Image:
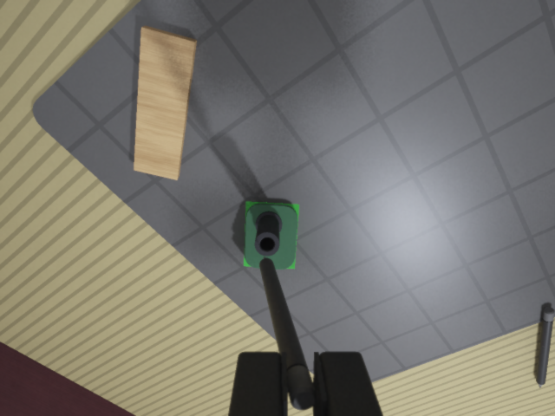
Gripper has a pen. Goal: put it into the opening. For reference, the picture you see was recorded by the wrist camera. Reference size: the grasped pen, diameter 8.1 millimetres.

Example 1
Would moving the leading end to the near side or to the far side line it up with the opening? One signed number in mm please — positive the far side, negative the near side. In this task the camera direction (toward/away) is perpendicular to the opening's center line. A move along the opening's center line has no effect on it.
-7

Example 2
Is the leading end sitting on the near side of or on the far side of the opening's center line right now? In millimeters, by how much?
7 mm to the far side

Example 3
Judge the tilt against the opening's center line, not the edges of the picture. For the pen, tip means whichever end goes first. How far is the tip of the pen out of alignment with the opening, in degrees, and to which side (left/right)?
7.5 degrees, left
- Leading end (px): [264, 257]
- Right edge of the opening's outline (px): [274, 245]
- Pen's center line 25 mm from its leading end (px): [268, 273]
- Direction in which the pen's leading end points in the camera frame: [-0.13, -0.24, 0.96]
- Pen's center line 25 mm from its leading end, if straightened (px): [262, 273]
